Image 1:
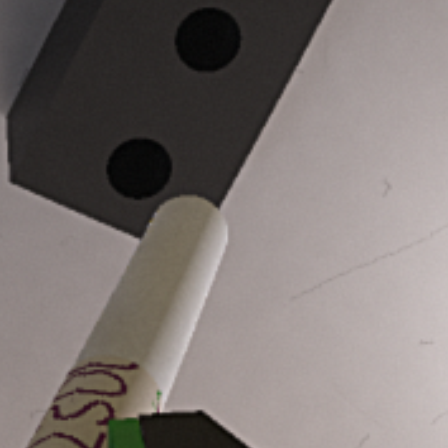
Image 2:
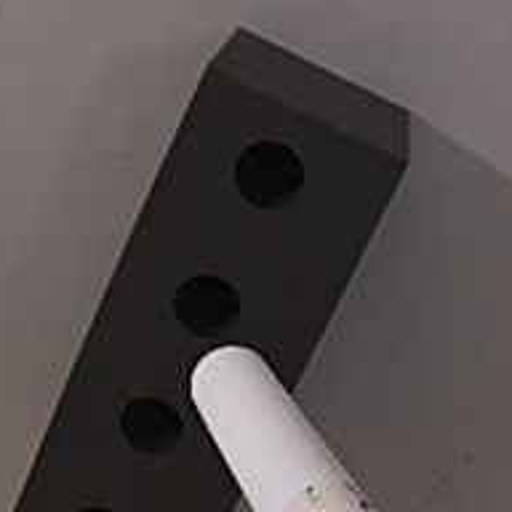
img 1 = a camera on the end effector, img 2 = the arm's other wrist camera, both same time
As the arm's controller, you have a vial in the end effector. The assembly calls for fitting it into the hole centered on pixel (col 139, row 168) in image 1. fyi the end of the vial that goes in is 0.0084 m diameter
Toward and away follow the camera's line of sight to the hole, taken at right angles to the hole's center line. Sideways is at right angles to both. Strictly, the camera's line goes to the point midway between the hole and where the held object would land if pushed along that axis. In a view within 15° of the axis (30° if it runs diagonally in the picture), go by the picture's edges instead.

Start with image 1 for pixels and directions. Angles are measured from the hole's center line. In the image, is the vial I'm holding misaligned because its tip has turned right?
Yes

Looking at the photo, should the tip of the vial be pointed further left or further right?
It should be pointed further left.

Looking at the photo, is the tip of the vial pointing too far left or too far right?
It's pointing too far right.

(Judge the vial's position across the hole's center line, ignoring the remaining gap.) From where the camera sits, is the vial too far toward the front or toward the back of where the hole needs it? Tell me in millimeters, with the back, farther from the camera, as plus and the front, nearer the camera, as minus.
-8.9 mm

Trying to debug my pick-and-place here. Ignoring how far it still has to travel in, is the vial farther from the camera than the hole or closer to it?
Closer
